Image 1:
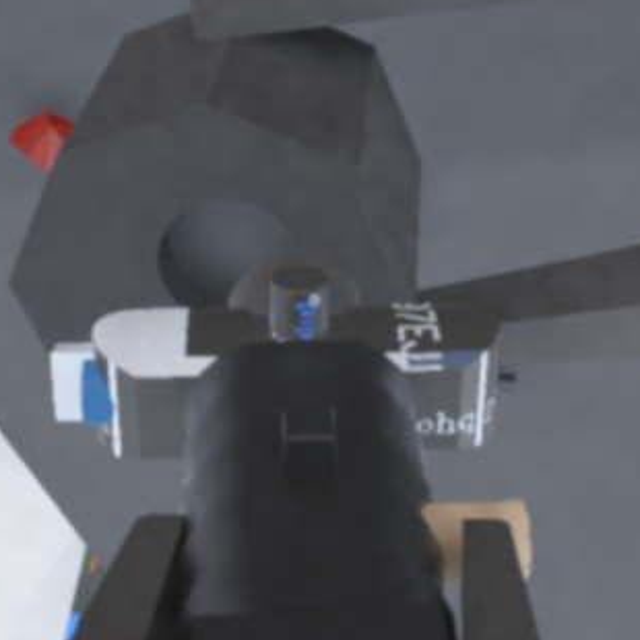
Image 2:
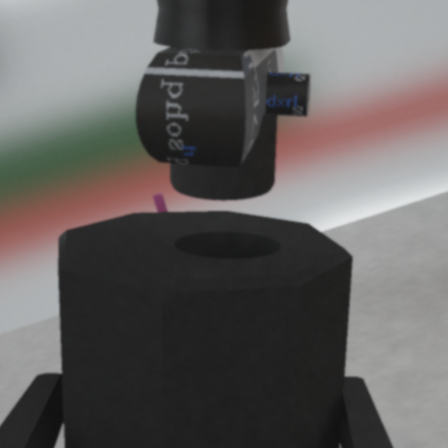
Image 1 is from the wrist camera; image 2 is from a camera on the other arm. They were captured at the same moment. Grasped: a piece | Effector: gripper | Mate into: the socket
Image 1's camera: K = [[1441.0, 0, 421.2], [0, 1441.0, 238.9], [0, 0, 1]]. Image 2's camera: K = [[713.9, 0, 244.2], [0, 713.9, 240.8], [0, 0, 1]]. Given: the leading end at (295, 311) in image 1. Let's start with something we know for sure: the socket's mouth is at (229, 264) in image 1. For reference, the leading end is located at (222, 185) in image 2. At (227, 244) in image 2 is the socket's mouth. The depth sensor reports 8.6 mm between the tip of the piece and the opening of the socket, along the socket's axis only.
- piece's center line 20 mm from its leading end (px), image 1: (303, 446)
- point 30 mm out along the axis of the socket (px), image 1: (175, 461)
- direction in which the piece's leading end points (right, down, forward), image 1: [-0.11, -0.46, 0.88]
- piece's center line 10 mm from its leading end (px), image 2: (223, 95)
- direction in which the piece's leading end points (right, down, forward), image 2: [-0.02, 0.93, 0.36]
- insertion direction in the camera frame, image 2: [-0.03, 0.97, 0.25]
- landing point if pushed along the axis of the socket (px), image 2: (221, 259)
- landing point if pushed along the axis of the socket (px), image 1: (303, 263)
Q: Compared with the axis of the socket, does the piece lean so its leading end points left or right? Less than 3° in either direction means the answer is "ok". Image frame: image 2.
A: ok
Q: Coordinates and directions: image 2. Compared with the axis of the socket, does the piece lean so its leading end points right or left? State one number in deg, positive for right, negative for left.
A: 0.5
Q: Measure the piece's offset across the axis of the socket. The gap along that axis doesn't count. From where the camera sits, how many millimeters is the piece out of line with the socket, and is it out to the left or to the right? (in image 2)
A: 0.8 mm, to the left
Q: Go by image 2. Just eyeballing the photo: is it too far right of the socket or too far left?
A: It's too far left.
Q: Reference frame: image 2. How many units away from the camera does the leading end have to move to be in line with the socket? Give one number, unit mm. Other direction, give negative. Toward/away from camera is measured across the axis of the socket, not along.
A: 6.8
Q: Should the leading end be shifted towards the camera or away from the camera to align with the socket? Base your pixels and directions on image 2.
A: away
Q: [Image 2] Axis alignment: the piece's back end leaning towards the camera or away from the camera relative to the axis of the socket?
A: towards
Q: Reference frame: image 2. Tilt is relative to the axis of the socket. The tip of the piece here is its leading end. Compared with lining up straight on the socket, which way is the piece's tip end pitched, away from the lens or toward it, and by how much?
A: Away from the lens, 7.1°
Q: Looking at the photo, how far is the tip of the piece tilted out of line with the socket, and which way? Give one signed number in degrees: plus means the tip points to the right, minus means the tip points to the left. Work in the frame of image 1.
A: -6.7°
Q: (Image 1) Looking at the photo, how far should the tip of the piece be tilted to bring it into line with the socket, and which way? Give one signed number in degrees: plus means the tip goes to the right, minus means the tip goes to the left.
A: 6.7°
